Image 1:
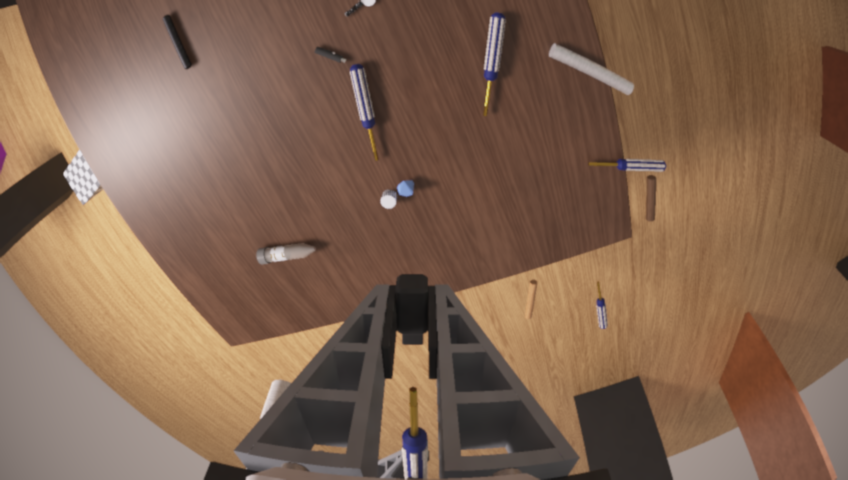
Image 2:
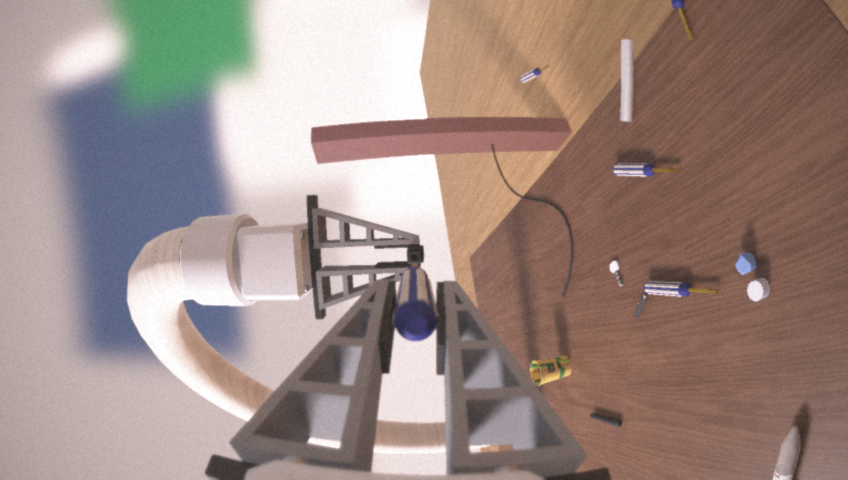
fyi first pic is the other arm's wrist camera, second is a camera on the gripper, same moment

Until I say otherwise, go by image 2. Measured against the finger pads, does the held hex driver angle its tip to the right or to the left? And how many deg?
Left, 2°
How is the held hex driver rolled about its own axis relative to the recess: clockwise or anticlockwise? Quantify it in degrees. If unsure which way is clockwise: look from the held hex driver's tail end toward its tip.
Unclear from this view: somewhere between 25° clockwise and 10° anticlockwise. A closer look or another angle would help.
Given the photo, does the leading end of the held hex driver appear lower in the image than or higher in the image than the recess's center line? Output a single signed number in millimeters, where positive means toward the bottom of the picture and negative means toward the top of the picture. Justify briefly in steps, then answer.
Tip at (414, 265), recess at (414, 257)
Gap along the axis ≈ 29.0 mm
Pushed straight in, it lands at (416, 258)
Its miss has a component of 0.8 px toward the bottom of the picture
Scale that way ≈ 1.58 px/mm
Offset = 0.8 / 1.58 = 0.5 mm
So: 0.5
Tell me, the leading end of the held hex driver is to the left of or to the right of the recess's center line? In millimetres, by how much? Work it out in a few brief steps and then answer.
Tip at (414, 265), recess at (414, 257)
Gap along the axis ≈ 29.0 mm
Pushed straight in, it lands at (416, 258)
Its miss has a component of 1.6 px to the right
Scale that way ≈ 1.59 px/mm
Offset = 1.6 / 1.59 = 1.0 mm
So: Right, 1.0 mm
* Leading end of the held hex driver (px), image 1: (413, 389)
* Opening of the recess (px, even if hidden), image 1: (413, 338)
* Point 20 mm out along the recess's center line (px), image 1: (414, 376)
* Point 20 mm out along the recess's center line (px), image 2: (413, 262)
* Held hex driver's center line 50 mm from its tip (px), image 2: (414, 286)
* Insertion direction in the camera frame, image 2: [0.01, -0.10, 1.00]
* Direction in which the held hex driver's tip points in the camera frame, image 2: [-0.03, -0.10, 0.99]
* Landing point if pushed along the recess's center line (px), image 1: (411, 336)
